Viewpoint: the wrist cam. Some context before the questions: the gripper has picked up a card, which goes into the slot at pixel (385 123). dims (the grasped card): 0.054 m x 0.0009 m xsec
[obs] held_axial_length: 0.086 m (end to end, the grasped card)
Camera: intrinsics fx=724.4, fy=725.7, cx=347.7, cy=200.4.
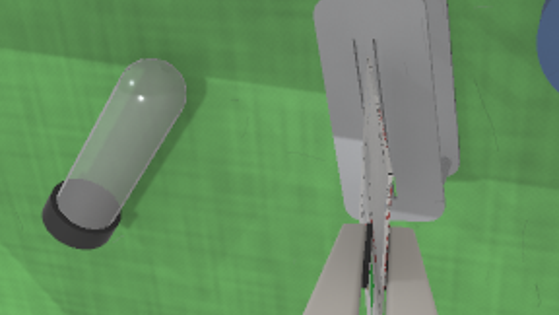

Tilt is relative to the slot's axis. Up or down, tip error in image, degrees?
Down 2°
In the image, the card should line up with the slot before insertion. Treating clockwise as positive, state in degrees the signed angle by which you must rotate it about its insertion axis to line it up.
-10°
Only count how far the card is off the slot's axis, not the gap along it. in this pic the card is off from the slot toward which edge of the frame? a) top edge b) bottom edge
b
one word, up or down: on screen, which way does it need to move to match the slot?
up
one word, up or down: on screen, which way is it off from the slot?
down
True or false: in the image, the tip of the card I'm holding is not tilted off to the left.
False
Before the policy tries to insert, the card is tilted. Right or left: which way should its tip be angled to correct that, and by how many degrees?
Right, 17 degrees
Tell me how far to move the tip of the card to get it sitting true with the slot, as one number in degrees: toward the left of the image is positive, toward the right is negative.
-17°
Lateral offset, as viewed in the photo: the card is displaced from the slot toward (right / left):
Left
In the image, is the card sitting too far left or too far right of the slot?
Left
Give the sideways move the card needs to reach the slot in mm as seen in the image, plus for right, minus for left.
+5.7 mm
